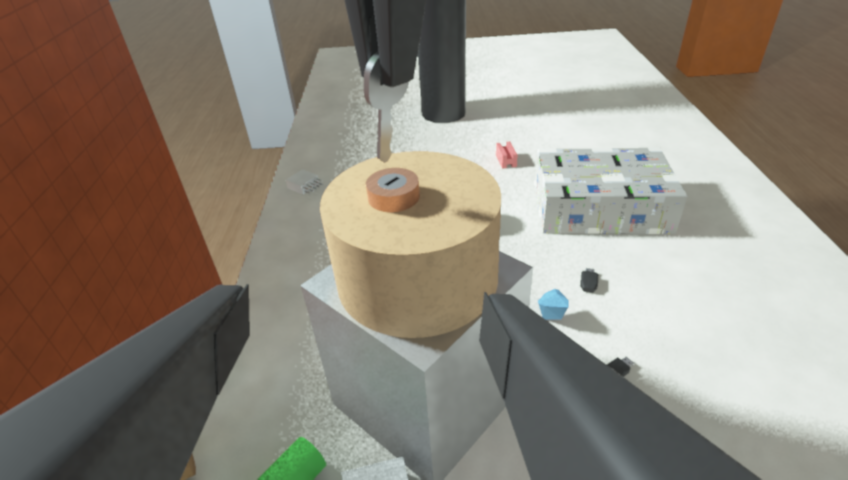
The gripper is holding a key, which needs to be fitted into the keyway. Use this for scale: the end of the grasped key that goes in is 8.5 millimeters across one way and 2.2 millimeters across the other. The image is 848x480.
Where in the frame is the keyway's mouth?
(392, 181)
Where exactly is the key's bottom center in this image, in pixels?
(384, 161)
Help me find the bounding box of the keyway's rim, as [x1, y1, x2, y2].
[383, 176, 400, 186]
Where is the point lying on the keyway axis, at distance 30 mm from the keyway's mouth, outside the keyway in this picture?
(386, 126)
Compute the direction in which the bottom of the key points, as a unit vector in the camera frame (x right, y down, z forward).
[-0.08, 0.77, 0.63]
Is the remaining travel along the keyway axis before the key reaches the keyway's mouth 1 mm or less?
no
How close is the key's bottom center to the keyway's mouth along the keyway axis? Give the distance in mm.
12.4 mm
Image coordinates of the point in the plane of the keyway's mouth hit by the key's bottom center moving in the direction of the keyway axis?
(387, 183)
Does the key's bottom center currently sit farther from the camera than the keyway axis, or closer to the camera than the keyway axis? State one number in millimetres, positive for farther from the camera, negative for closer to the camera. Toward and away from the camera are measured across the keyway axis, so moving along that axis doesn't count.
-1.4
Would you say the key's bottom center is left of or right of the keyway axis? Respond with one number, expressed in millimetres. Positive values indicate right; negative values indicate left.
-2.6
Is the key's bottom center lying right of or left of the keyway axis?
left
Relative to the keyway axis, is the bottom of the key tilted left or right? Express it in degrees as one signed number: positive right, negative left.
-7.5
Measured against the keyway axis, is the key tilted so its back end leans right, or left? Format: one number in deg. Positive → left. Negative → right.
-7.5
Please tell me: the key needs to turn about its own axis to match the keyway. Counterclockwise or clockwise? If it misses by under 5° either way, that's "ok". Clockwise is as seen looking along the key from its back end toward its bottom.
ok
